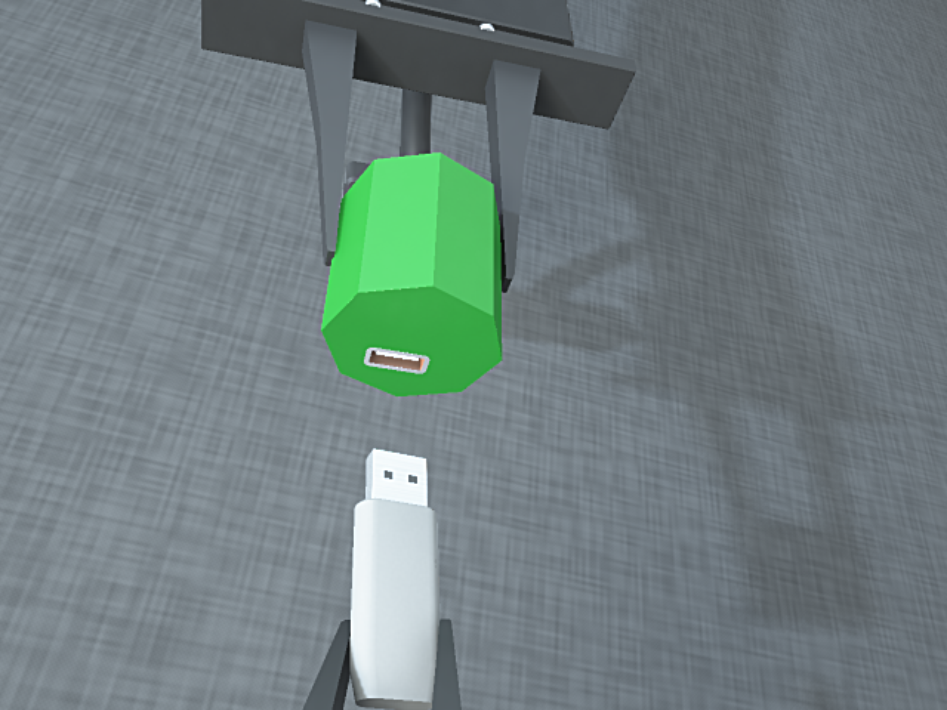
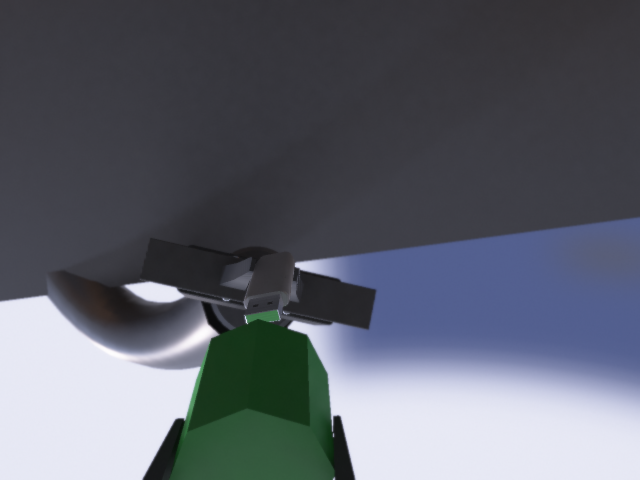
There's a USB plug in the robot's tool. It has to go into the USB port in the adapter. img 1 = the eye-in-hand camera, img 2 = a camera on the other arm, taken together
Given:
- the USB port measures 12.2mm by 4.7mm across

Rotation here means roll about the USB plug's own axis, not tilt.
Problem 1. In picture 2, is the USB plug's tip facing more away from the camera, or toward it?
toward
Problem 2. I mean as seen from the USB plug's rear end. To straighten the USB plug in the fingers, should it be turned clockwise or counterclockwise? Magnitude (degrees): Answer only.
27° counterclockwise
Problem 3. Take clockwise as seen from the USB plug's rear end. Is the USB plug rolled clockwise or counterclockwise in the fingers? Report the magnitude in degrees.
27° clockwise
